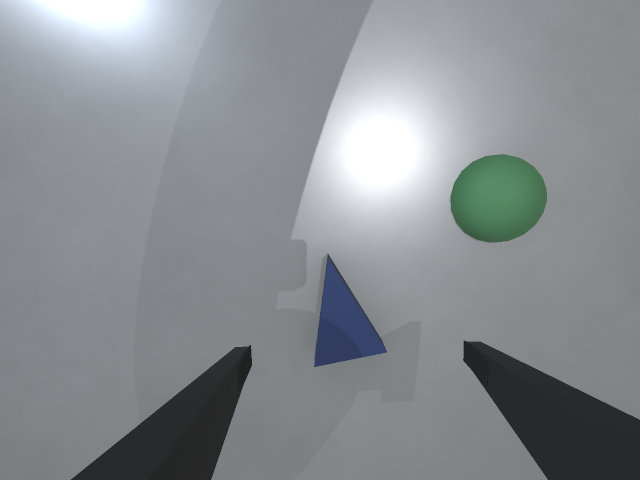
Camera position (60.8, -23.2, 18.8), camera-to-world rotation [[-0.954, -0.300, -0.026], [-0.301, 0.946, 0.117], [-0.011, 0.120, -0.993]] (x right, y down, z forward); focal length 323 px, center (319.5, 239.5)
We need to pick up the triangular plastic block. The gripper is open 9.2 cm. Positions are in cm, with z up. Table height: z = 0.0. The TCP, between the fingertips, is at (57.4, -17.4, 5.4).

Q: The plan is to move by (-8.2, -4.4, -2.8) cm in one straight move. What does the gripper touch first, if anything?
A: Nothing
